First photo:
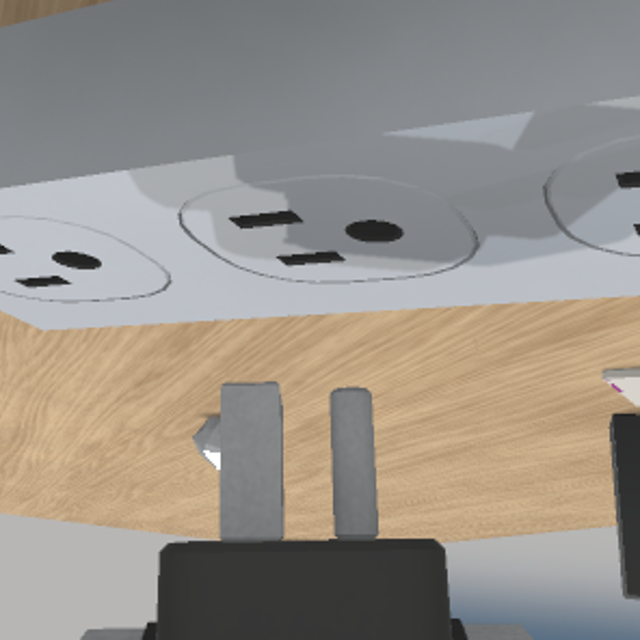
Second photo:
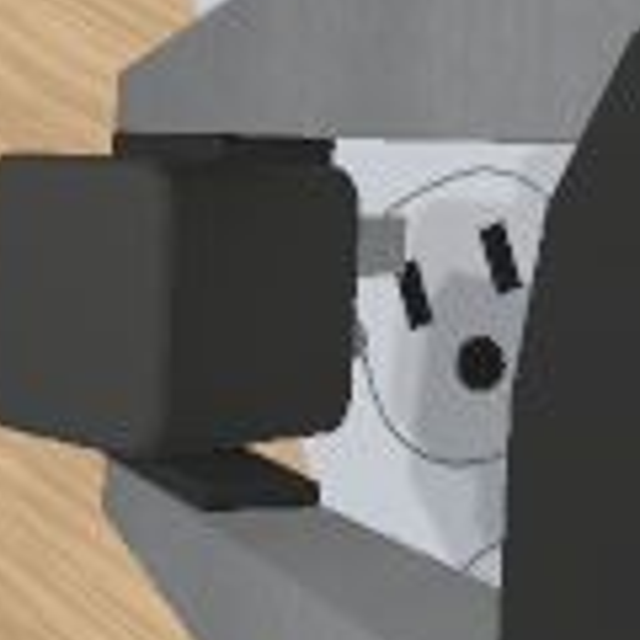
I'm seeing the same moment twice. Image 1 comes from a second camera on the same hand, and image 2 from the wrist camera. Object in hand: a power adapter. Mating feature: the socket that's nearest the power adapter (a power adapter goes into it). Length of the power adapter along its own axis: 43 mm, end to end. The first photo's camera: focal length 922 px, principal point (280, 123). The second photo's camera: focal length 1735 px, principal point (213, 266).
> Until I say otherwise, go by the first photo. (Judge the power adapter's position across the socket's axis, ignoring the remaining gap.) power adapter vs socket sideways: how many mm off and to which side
2 mm, left
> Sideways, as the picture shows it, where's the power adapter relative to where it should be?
Too far left
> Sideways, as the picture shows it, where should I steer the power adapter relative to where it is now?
Further right
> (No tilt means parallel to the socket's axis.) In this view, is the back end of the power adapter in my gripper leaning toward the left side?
No
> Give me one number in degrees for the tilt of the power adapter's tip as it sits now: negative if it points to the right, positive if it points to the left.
+6°
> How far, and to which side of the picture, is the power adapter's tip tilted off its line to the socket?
6° to the left
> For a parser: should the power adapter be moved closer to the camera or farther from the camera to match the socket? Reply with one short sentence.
It should be moved closer to the camera.
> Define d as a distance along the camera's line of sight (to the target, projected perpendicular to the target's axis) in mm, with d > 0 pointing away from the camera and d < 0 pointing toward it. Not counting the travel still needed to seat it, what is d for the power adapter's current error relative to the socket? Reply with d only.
4
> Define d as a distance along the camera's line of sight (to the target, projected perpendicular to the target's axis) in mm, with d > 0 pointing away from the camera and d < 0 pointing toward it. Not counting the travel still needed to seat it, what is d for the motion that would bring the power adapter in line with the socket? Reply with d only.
-4
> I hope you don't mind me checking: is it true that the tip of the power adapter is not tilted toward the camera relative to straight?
No
